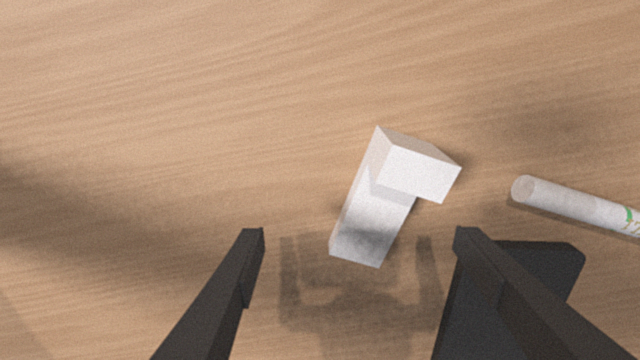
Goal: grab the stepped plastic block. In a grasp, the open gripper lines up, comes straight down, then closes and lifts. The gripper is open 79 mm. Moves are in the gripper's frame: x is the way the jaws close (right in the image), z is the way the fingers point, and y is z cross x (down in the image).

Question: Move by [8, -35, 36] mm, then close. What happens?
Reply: It slips out as the fingers close.

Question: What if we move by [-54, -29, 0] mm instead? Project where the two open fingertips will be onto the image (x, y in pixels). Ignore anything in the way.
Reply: [116, 175] and [322, 174]

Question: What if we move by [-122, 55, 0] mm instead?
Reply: [31, 331] and [188, 331]

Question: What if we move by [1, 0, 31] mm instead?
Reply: [277, 204] and [431, 202]

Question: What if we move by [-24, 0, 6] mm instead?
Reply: [213, 231] and [393, 230]

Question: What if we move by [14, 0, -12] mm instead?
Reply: [294, 256] and [503, 255]

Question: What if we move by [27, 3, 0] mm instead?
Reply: [329, 243] and [517, 242]

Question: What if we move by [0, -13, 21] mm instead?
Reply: [270, 189] and [439, 188]

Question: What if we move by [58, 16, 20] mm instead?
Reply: [388, 241] and [546, 240]
